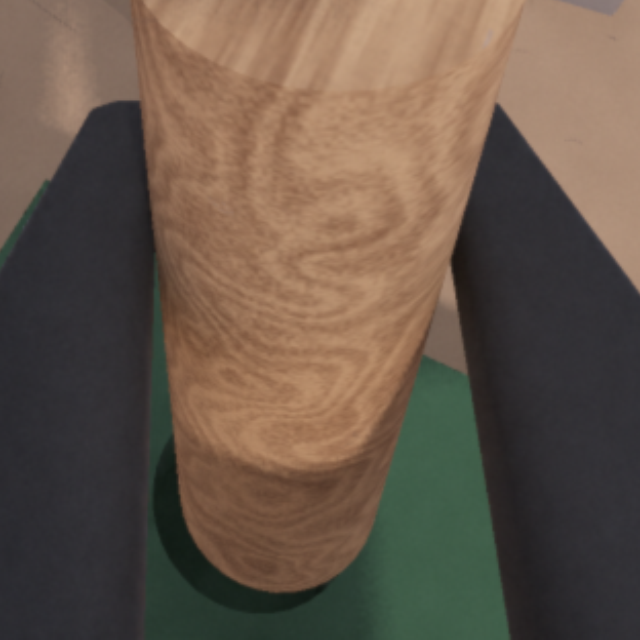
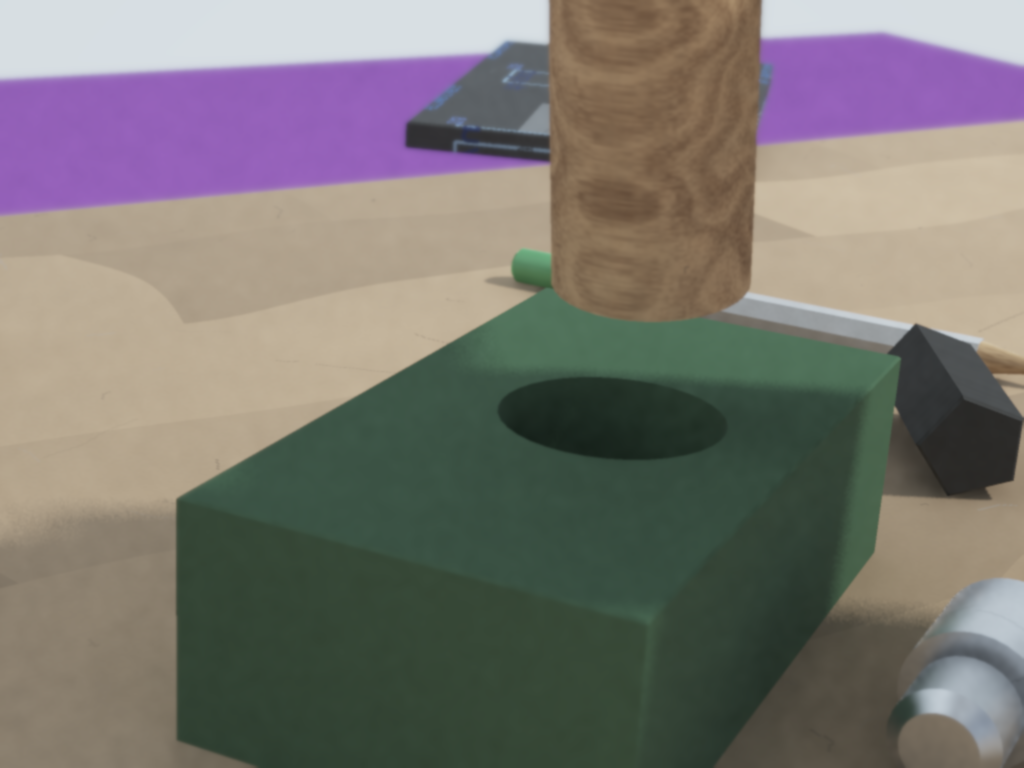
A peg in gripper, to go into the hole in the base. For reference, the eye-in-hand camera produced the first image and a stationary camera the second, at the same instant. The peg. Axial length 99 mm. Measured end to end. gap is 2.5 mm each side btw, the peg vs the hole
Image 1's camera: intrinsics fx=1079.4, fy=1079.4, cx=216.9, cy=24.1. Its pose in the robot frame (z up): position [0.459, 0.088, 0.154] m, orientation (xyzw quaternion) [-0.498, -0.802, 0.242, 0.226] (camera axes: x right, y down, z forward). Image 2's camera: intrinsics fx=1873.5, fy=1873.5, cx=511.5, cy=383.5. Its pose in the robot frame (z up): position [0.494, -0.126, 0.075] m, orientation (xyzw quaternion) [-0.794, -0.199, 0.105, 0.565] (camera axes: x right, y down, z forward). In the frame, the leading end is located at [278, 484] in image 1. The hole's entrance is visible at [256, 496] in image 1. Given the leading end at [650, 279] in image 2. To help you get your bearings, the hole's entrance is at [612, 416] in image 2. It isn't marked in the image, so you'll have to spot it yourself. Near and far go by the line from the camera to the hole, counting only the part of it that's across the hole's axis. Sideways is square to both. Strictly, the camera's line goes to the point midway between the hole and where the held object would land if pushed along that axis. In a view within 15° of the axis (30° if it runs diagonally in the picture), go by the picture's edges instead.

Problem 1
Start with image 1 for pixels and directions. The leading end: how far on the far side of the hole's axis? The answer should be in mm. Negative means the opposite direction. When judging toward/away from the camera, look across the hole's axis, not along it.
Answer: -3.1
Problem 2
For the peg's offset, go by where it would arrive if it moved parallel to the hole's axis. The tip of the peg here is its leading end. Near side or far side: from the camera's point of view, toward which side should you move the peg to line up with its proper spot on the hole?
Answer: Far side
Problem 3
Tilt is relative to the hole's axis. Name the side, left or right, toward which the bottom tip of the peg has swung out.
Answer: right
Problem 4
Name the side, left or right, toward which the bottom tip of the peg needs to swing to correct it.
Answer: left
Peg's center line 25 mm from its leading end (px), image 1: [285, 407]
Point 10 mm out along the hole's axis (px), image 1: [267, 477]
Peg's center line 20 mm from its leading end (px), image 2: [652, 134]
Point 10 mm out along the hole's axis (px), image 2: [618, 346]
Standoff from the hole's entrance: 19.6 mm
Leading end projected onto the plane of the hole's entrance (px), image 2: [638, 418]
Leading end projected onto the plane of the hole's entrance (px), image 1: [256, 522]
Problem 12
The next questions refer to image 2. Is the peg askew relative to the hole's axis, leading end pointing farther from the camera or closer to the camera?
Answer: Farther
